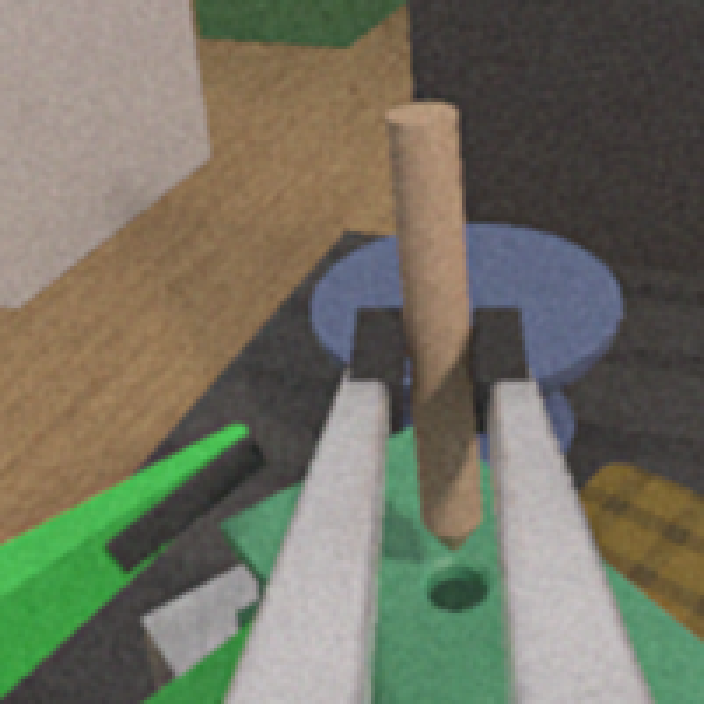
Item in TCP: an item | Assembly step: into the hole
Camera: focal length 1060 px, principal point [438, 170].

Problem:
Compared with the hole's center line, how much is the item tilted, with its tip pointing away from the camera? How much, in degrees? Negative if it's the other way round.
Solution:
-5

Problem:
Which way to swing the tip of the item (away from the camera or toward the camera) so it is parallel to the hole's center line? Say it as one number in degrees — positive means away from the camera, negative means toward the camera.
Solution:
5

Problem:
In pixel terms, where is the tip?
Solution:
[453, 546]

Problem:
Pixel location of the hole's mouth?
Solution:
[455, 583]

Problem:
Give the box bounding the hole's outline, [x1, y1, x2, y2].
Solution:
[425, 560, 486, 607]

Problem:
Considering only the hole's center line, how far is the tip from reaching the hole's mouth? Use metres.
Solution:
0.0088 m

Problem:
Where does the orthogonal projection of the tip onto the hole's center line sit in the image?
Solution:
[454, 542]

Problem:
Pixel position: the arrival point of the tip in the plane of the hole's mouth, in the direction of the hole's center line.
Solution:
[455, 587]

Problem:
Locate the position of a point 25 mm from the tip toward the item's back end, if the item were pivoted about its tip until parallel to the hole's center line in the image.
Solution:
[447, 417]
